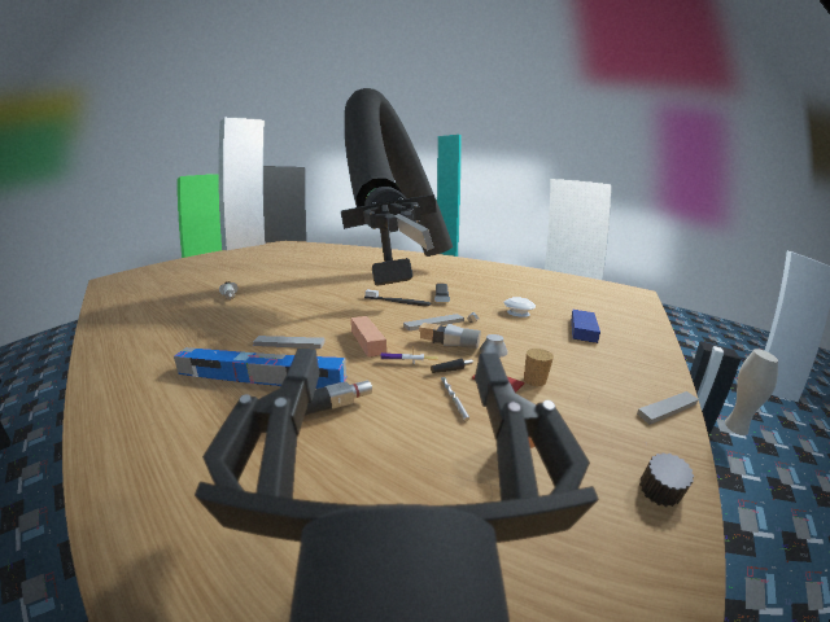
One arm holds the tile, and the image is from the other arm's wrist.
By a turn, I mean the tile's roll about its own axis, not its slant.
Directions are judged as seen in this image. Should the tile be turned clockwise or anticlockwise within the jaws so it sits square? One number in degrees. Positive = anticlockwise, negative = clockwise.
-10

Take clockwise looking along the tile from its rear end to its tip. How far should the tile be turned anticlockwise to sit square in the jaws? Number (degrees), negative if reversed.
10

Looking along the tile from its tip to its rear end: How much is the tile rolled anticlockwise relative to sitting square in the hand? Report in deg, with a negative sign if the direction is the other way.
10
